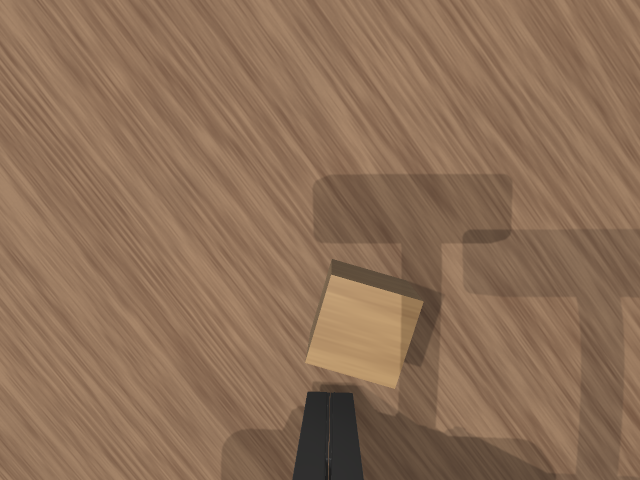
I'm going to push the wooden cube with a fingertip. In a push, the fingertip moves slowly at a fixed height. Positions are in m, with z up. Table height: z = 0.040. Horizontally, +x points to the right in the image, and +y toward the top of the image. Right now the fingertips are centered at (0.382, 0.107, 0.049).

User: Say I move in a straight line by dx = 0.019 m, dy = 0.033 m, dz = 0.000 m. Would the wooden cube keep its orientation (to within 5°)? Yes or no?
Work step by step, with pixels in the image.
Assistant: The push goes from (329, 411) to (378, 330).
In the image, it goes mostly up.
The center of mass is at (360, 318). Projected to the push's height, it's at (359, 312).
The push's line passes right of the center of mass.
Pushing up, right of the center of mass, turns it counterclockwise.
Answer: No

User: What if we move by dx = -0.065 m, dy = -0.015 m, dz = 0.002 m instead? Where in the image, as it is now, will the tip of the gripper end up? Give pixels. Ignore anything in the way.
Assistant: (167, 448)

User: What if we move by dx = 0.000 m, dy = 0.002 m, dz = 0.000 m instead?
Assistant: (329, 407)

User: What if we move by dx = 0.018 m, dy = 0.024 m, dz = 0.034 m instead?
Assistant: (388, 396)
